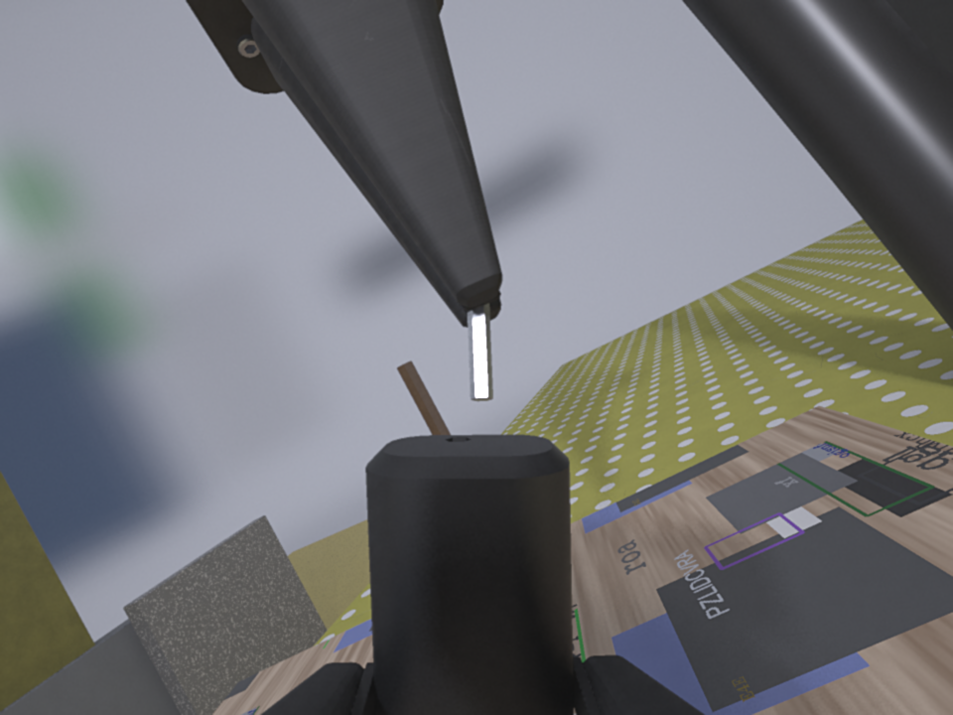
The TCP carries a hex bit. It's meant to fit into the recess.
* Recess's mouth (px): (458, 439)
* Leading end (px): (481, 400)
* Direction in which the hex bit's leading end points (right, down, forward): [0.03, 0.98, -0.21]
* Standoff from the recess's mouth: 6 mm
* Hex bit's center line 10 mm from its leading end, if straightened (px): (480, 335)
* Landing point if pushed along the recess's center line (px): (482, 438)

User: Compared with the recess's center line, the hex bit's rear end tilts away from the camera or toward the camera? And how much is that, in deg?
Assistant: 16° away

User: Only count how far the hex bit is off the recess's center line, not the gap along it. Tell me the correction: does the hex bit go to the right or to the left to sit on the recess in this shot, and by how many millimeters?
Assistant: To the left, 4 millimeters

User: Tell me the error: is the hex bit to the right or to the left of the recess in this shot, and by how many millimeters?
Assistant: To the right, 4 millimeters
